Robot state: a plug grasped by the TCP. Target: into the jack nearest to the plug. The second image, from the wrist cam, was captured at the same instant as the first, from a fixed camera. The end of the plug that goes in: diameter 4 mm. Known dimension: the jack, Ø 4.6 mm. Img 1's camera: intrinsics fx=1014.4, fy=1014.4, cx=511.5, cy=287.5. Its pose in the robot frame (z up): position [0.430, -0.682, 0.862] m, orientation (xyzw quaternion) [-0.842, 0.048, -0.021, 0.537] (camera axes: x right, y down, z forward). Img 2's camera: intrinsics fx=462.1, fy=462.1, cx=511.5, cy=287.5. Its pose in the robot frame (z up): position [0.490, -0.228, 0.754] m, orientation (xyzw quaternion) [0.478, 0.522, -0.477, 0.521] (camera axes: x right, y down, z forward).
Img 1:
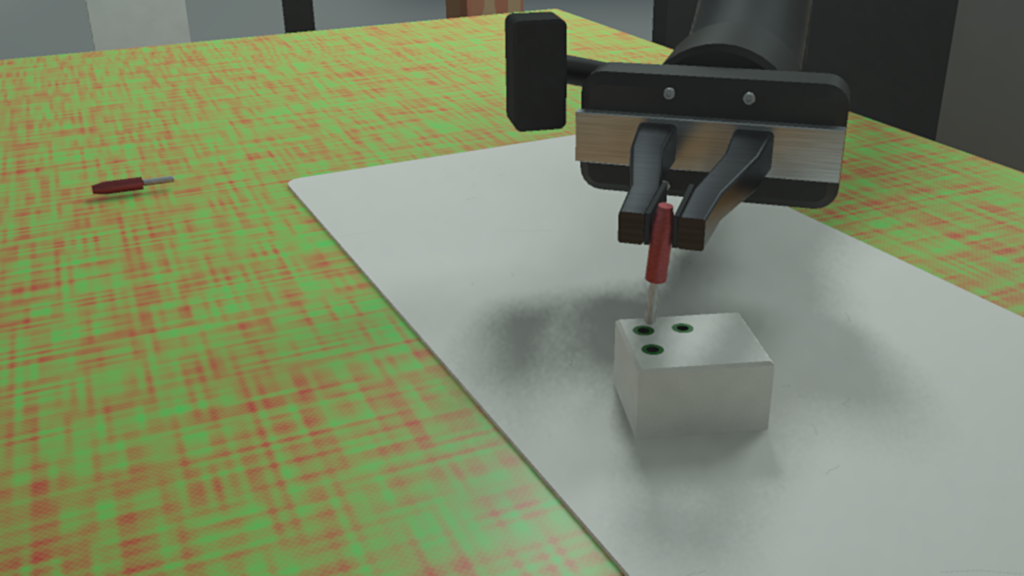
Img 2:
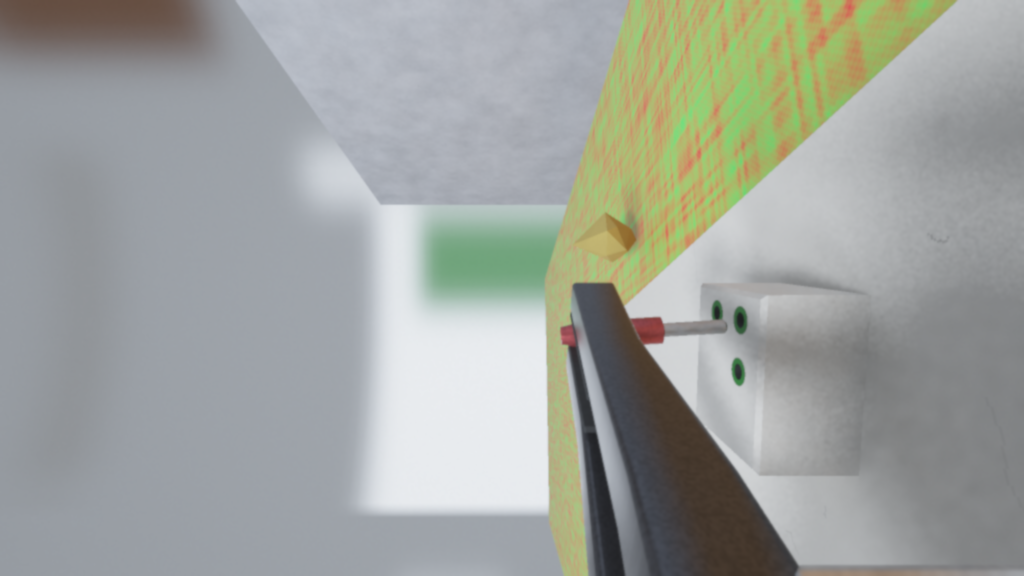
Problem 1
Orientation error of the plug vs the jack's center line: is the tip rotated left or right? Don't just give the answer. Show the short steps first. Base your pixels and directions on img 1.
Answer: Tip at (649, 322)
30 mm back along its center line: (659, 248)
If it were straight, that would be at (653, 246)
The difference has a component of 6.8 px right
At about 2.86 px/mm, that's 6.8 / 2.86 = 2.4 mm
Its tail end leans asin(2.4 / 30) = 5° that way, so its tip points left
=> Left
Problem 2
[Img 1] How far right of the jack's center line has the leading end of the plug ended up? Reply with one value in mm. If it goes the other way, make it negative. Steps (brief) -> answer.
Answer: Tip at (649, 322), jack at (643, 330)
Gap along the axis ≈ 3.7 mm
Pushed straight in, it lands at (649, 331)
Its miss has a component of 5.7 px right
Scale that way ≈ 2.75 px/mm
Offset = 5.7 / 2.75 = 2.1 mm
=> 2.1
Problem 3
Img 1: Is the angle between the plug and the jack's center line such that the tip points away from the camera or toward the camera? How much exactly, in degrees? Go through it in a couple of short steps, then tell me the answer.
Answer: Tip at (649, 322)
30 mm back along its center line: (659, 248)
If it were straight, that would be at (653, 246)
The difference has a component of 1.2 px toward the camera
At about 1.09 px/mm, that's 1.2 / 1.09 = 1.1 mm
Its tail end leans asin(1.1 / 30) = 2° that way, so its tip points away from the camera
=> 2 degrees away
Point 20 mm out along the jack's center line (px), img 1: (645, 281)
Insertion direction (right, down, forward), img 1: [0.02, 0.91, 0.42]
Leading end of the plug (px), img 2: (725, 326)
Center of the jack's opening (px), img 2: (740, 320)
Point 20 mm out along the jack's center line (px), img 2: (669, 320)
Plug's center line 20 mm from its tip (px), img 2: (653, 330)
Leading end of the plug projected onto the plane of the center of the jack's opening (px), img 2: (738, 326)
